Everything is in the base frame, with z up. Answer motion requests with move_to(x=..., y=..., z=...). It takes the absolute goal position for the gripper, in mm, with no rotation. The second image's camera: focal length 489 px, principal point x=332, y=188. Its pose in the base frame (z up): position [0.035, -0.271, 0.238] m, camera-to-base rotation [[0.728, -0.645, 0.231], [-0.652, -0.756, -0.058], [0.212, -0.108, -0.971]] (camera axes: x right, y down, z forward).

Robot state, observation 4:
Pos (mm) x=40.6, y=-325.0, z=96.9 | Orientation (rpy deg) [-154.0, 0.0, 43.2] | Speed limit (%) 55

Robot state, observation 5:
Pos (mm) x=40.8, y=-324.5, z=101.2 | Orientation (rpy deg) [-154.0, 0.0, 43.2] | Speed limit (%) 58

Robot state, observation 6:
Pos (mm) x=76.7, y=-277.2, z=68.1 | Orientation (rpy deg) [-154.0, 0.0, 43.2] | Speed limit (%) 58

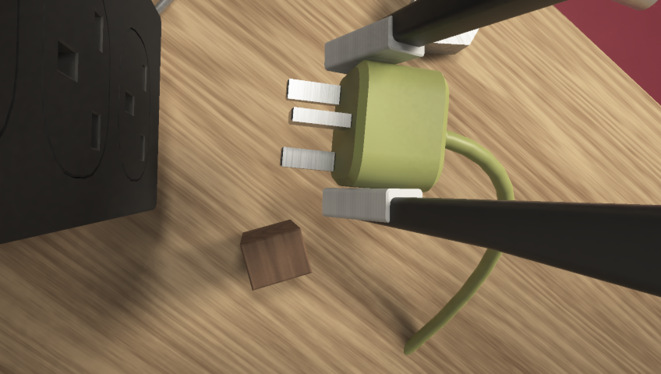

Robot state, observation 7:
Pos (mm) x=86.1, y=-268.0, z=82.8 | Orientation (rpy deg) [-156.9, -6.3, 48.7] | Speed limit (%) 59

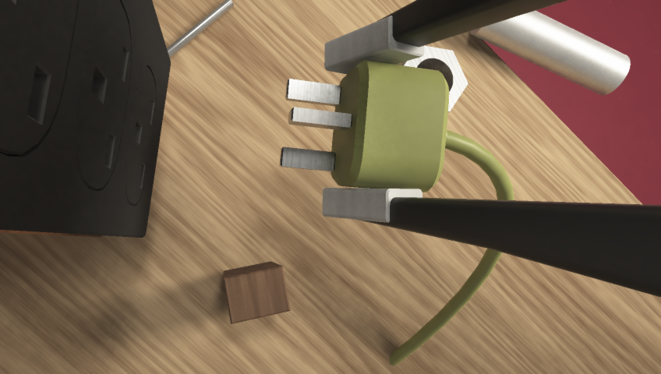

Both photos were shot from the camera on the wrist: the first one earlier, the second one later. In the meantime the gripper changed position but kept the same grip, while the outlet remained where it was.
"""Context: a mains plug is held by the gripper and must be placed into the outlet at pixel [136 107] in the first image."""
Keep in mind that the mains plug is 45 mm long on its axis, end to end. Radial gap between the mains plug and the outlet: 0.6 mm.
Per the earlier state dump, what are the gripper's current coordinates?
x=86.1, y=-268.0, z=82.8
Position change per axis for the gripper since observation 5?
x=45.3, y=56.5, z=-18.4
